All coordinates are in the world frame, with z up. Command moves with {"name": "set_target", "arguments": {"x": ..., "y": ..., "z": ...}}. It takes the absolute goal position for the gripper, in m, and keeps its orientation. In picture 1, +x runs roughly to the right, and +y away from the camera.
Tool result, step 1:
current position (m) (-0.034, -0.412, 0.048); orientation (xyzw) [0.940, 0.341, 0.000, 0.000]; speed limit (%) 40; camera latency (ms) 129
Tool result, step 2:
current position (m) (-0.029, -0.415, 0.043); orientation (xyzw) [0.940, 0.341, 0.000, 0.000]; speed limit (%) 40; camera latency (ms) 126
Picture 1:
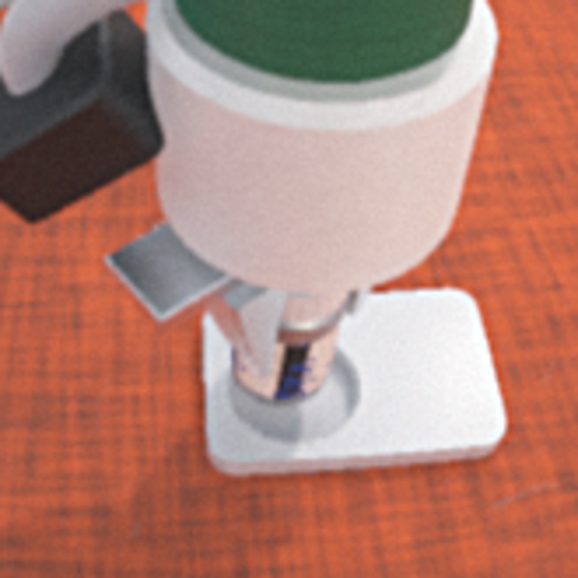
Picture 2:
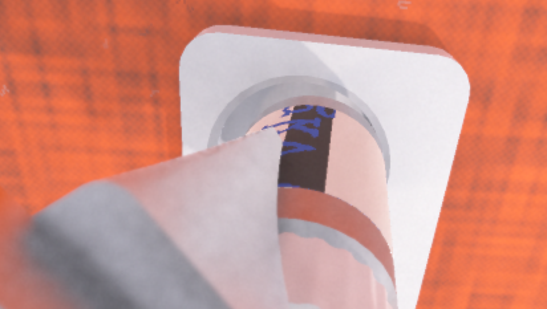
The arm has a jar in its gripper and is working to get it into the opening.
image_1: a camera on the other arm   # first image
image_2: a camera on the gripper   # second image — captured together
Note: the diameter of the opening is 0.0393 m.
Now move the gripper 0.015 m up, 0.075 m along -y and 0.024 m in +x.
{"name": "set_target", "arguments": {"x": -0.005, "y": -0.490, "z": 0.058}}
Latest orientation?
[0.940, 0.341, 0.000, 0.000]
